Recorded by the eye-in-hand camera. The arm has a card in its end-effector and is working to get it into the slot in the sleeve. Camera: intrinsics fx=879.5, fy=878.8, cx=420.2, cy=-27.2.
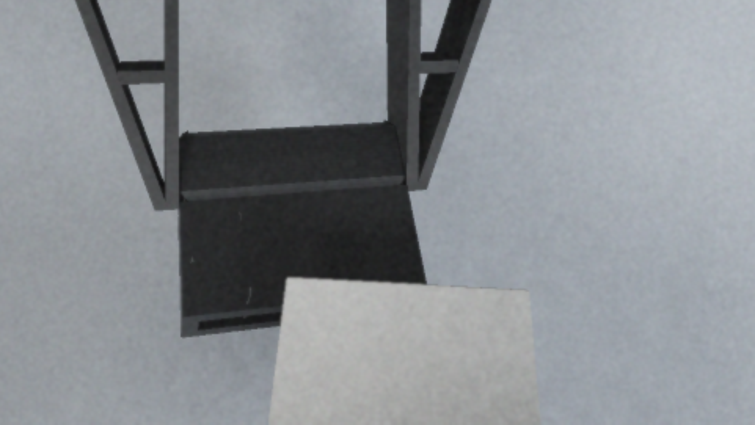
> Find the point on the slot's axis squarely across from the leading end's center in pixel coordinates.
(312, 361)

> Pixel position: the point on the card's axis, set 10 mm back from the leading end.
(406, 390)

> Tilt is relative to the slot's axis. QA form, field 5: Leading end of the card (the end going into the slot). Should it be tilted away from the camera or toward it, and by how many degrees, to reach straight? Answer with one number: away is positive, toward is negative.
-8°

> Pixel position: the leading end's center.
(408, 287)

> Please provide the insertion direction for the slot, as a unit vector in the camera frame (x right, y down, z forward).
[-0.19, -0.76, 0.62]

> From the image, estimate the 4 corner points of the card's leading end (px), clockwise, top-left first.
(287, 276), (529, 288), (525, 298), (287, 286)

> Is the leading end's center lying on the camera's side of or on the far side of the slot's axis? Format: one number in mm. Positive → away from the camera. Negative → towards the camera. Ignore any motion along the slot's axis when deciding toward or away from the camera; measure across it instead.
-18.0

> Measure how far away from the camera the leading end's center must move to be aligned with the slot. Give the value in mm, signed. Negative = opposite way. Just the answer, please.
18.0

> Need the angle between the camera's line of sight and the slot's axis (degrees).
71

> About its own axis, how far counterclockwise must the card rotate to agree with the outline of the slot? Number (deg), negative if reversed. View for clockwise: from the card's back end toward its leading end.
-7

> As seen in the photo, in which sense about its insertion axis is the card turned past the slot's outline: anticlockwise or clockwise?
anticlockwise

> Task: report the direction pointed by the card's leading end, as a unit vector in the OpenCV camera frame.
[0.01, -0.68, 0.74]

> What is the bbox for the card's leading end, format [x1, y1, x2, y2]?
[287, 276, 529, 298]

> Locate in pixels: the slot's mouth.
(307, 313)

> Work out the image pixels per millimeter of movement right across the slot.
8.6

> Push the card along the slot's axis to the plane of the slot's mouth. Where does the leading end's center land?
(398, 235)

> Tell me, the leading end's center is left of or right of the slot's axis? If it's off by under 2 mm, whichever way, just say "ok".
Right

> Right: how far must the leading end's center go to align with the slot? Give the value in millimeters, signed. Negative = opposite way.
-11.1
